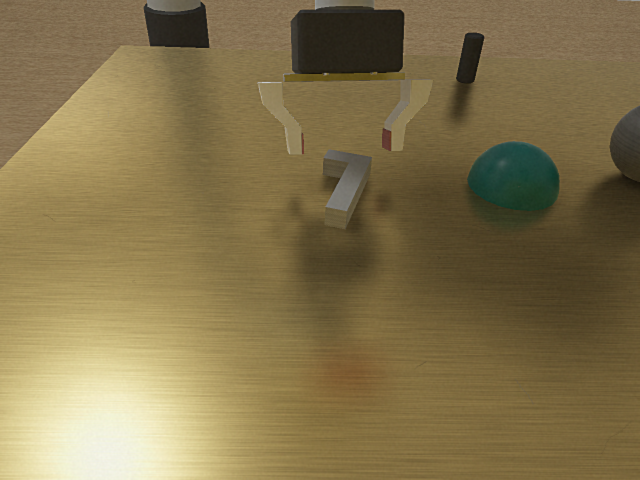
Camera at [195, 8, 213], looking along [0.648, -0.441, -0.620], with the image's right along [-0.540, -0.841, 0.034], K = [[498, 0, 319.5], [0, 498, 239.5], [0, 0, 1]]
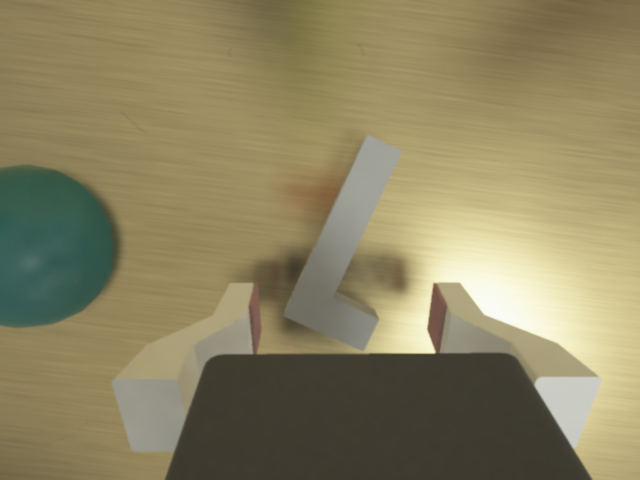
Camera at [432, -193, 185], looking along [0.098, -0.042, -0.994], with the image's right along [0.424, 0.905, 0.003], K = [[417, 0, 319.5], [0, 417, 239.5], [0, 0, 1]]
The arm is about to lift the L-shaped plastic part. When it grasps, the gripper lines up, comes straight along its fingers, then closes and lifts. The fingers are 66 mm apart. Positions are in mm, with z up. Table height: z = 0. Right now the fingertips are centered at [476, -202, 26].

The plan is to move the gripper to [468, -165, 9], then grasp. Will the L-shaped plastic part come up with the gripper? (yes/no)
no

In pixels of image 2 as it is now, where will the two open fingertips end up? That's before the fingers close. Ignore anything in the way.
[335, 245] and [491, 244]

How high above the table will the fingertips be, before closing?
9 mm

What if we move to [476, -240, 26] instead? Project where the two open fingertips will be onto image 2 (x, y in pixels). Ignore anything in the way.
[171, 347] and [339, 347]

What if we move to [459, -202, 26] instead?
[241, 269] and [412, 268]

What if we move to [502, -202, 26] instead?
[289, 366] and [456, 365]
